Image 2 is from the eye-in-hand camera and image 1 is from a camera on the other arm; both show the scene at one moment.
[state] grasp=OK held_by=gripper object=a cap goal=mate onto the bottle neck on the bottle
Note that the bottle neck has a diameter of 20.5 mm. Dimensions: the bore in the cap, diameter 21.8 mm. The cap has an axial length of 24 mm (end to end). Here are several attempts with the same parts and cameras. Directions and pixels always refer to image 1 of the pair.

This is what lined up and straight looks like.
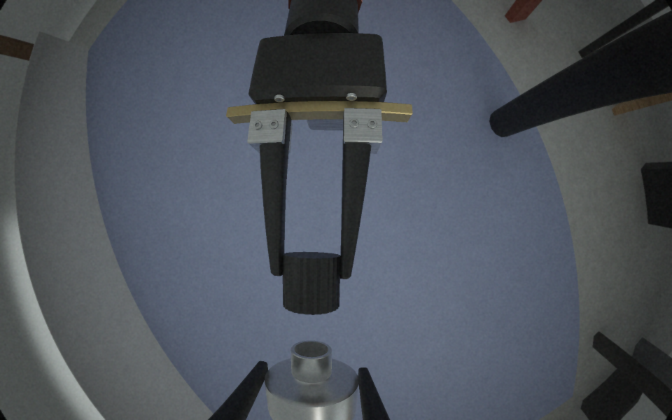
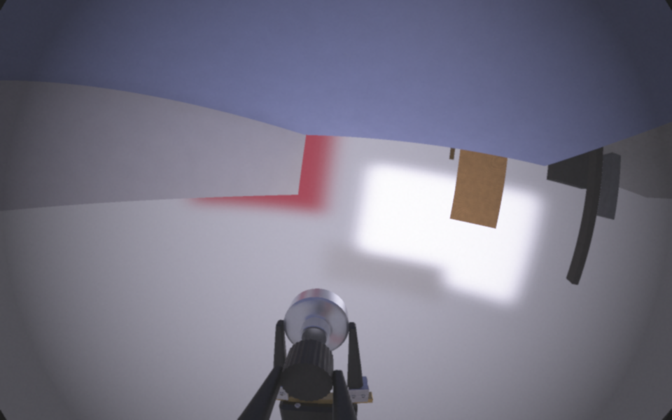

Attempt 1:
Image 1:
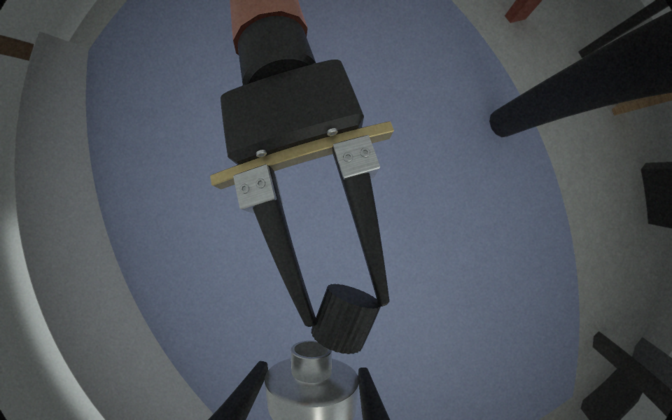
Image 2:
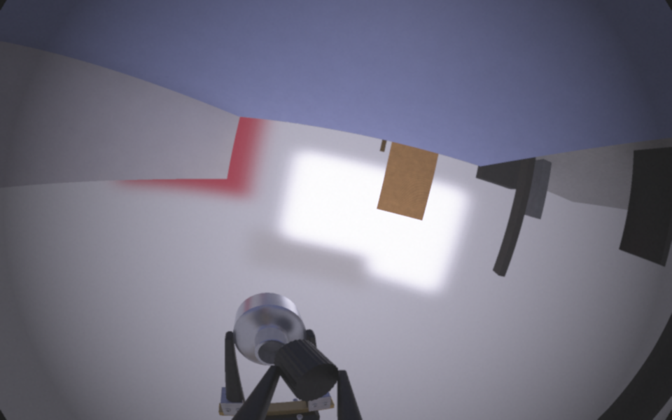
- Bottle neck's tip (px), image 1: (311, 348)
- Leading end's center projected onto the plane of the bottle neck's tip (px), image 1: (336, 349)
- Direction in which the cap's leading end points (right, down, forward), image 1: [-0.33, 0.94, -0.02]

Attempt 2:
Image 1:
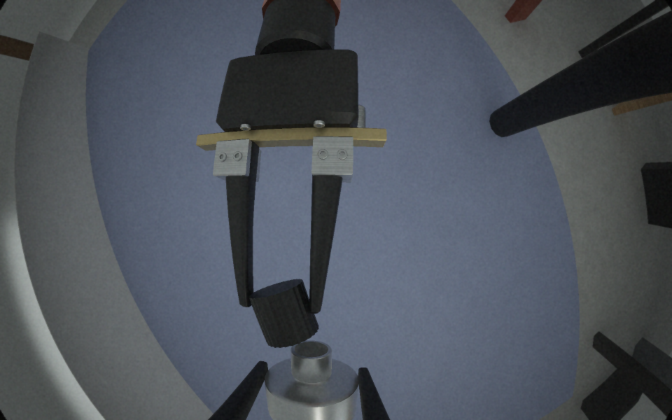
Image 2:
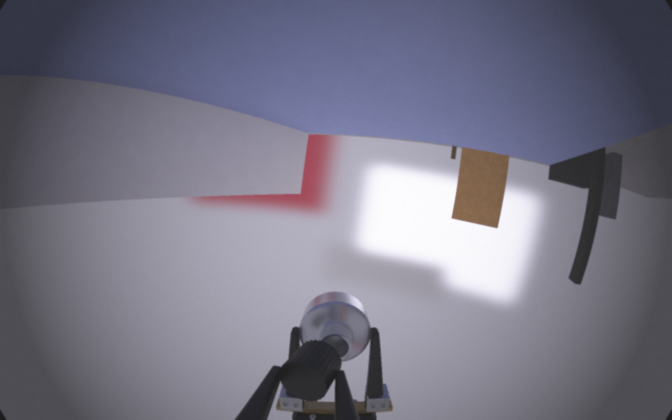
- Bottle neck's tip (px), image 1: (311, 348)
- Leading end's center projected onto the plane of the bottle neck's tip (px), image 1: (293, 349)
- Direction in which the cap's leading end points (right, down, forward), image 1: [0.29, 0.95, -0.05]

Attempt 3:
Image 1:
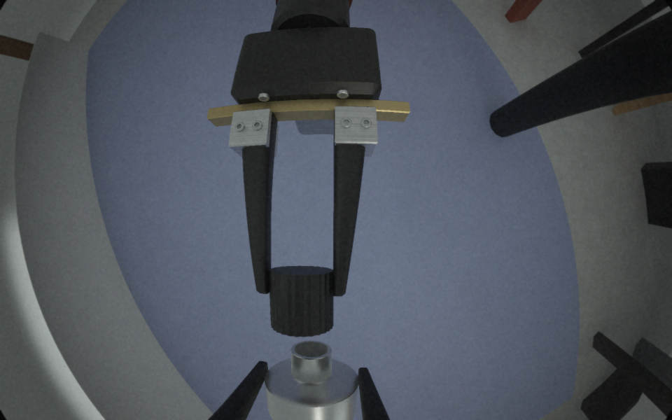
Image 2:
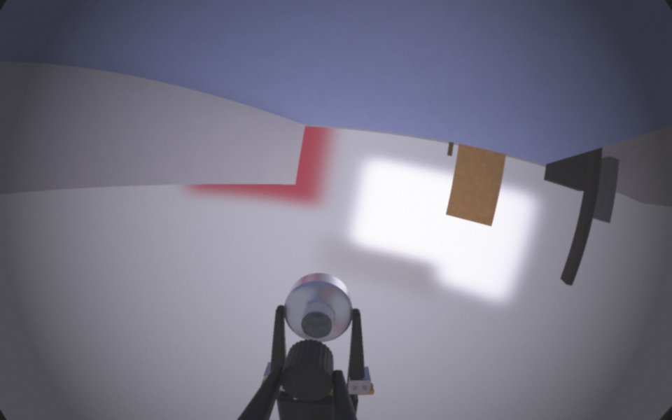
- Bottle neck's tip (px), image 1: (311, 348)
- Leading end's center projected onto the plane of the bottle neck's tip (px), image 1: (302, 361)
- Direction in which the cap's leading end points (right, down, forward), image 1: [0.00, 0.99, -0.10]
